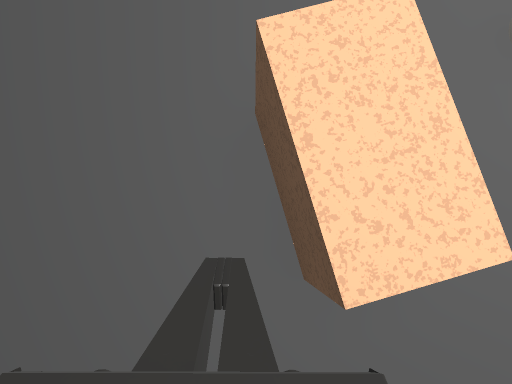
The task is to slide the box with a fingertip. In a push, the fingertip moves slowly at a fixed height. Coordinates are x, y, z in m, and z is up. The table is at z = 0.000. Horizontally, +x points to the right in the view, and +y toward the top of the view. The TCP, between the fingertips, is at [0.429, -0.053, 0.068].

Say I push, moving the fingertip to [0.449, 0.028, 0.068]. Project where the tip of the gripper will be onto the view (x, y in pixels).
[279, 57]

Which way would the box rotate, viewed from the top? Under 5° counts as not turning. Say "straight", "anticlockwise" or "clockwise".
clockwise
